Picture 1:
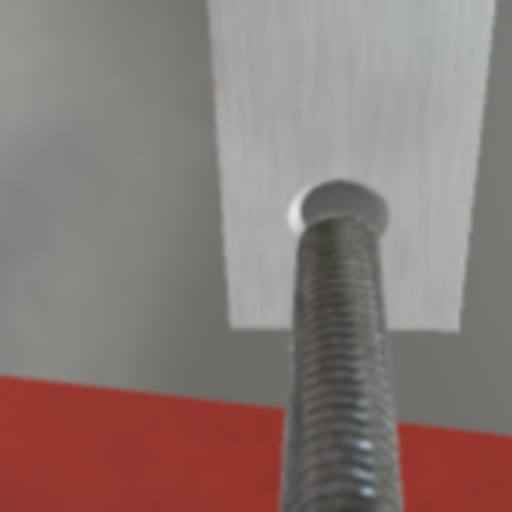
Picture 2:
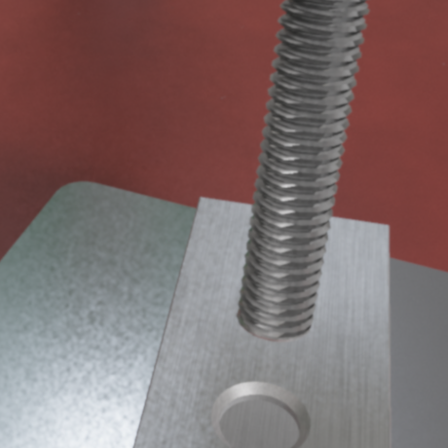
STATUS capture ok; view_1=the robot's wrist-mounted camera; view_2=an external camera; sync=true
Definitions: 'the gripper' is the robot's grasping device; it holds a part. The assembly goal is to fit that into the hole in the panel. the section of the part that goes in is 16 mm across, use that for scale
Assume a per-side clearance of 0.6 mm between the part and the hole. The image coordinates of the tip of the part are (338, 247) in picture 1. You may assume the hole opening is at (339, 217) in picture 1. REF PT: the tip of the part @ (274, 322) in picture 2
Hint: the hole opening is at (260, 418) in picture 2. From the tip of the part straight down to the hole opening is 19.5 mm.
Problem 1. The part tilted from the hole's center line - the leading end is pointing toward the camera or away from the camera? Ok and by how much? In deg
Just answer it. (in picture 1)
Away, 10 degrees

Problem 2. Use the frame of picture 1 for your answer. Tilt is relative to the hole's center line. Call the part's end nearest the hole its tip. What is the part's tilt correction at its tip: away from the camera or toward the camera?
The tip needs 10° toward the camera.

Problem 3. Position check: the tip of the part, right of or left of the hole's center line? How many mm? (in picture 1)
Left, 0.2 mm

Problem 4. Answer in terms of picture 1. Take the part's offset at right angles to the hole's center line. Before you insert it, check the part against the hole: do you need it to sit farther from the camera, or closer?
Farther

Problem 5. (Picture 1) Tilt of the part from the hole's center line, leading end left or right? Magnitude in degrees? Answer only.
0 degrees
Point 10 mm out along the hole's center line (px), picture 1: (339, 248)
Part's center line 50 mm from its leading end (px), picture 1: (340, 428)
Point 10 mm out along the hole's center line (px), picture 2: (266, 385)
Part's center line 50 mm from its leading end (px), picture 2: (310, 93)
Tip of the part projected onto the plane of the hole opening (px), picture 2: (263, 388)
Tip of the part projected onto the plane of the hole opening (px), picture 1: (338, 185)

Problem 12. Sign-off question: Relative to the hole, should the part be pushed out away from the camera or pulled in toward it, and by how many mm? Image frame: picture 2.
In toward the camera, 8.5 mm

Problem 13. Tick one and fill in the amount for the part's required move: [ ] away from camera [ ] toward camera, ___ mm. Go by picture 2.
Toward camera, 8.5 mm
